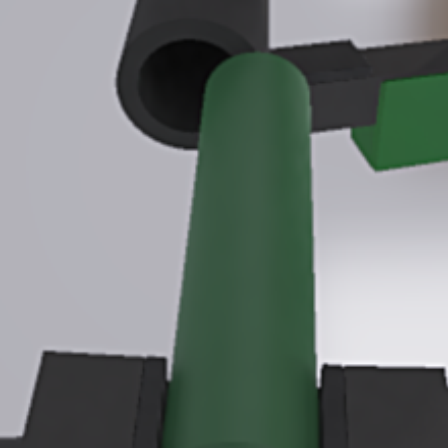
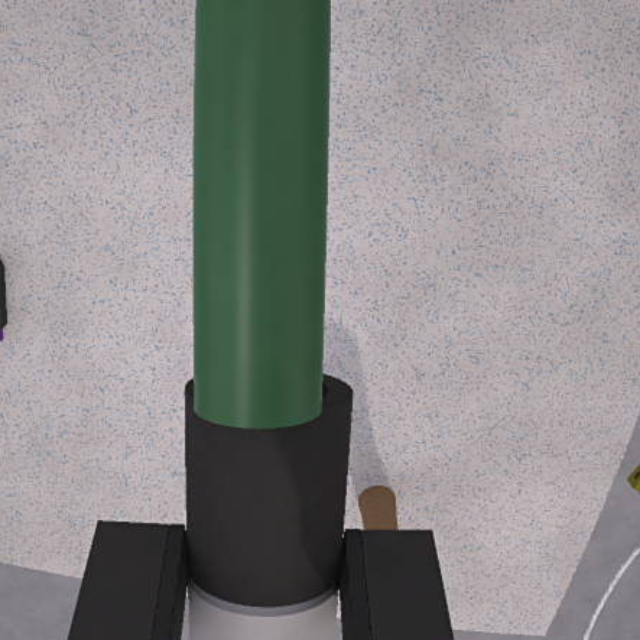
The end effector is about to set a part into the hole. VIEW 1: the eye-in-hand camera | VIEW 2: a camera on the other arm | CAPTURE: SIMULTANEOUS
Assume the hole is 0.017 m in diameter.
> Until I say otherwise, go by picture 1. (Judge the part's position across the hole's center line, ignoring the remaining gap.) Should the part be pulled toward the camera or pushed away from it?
pulled

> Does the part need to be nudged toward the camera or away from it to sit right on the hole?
Toward it

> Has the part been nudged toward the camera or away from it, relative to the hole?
Away from it

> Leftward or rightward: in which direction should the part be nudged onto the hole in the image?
Leftward

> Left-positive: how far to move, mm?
10 mm
